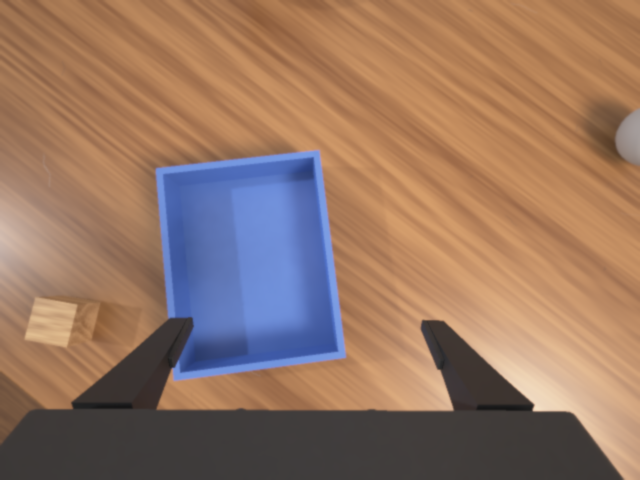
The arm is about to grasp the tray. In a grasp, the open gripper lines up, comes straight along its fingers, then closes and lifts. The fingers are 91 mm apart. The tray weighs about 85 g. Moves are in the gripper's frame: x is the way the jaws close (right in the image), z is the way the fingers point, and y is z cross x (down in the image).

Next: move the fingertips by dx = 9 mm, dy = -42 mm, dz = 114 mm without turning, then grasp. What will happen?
A finger hits the tray on the way in.

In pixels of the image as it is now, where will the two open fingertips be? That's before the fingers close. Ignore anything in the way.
(252, 156) and (396, 159)
